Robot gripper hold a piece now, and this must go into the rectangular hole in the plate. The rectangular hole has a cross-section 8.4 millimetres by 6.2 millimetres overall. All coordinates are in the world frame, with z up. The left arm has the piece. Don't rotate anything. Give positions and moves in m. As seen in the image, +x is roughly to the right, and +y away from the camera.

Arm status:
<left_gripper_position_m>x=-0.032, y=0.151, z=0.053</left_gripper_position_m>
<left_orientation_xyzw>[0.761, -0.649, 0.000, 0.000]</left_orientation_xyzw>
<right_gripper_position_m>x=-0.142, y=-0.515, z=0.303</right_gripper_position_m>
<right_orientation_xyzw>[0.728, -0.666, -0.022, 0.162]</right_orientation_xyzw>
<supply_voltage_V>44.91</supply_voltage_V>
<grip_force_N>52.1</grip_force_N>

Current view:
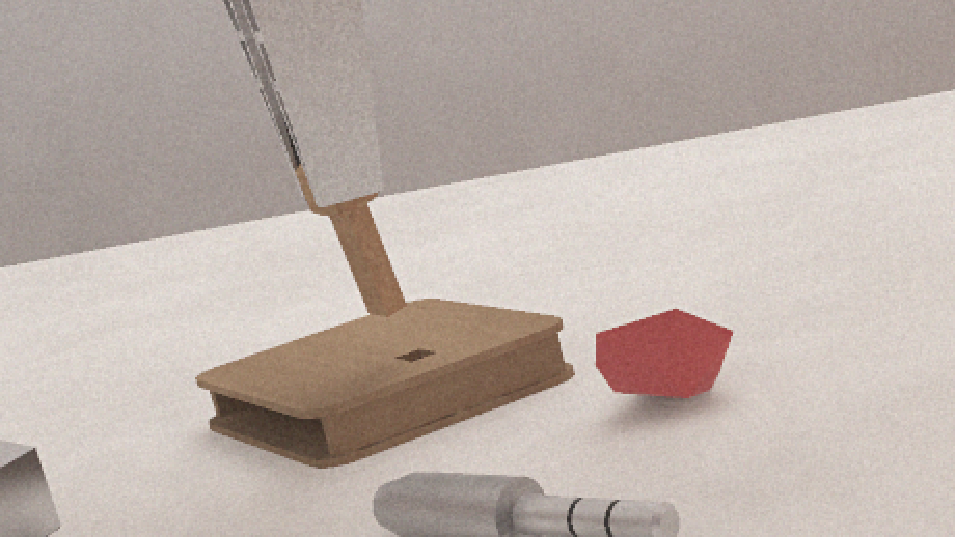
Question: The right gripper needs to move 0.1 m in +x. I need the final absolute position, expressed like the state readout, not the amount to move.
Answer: x=-0.042, y=-0.515, z=0.303
